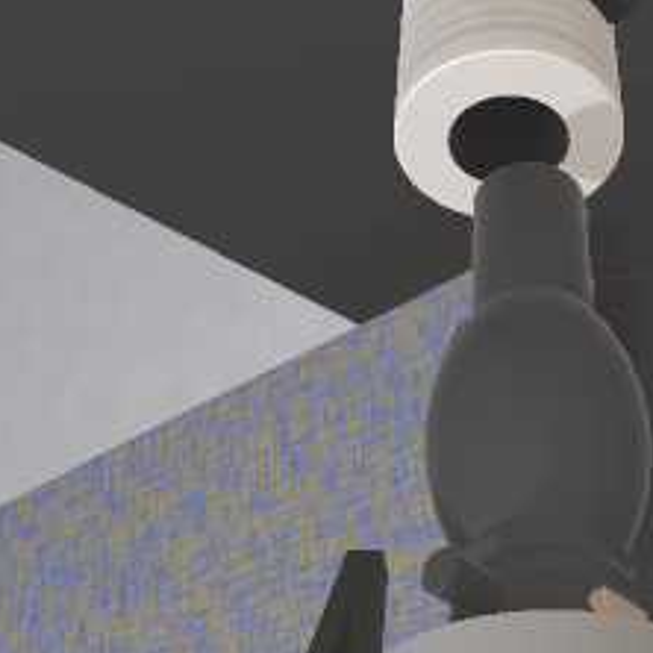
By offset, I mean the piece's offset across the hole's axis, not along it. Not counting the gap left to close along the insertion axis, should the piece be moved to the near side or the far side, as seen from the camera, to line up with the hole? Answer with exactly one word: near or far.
near
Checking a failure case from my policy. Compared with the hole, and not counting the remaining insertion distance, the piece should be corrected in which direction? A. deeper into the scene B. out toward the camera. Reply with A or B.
B
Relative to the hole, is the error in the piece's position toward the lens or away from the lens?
Away from the lens
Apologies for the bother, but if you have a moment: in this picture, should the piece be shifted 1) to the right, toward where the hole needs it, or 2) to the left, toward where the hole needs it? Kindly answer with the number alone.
2
